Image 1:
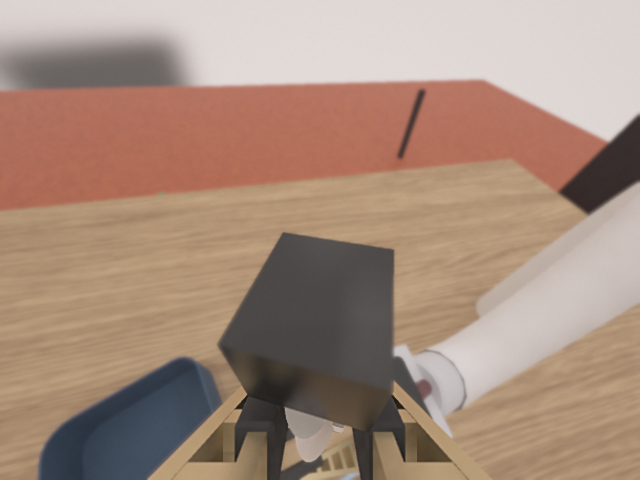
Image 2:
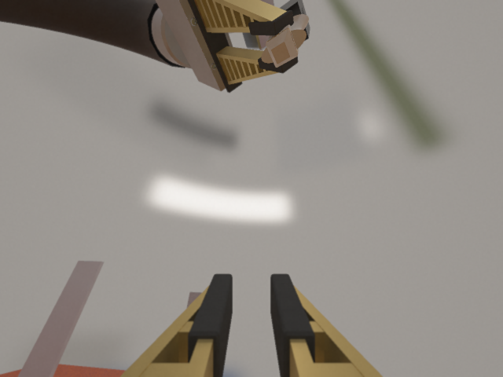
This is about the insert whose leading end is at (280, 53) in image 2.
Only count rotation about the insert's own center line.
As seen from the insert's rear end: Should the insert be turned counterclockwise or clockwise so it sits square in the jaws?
counterclockwise
